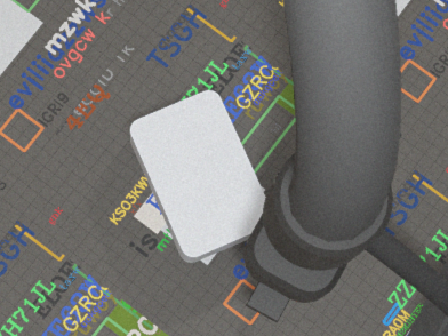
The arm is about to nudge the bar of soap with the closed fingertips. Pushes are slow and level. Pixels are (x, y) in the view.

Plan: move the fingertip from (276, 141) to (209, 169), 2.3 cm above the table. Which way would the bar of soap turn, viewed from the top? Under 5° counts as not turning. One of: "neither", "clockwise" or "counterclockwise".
neither
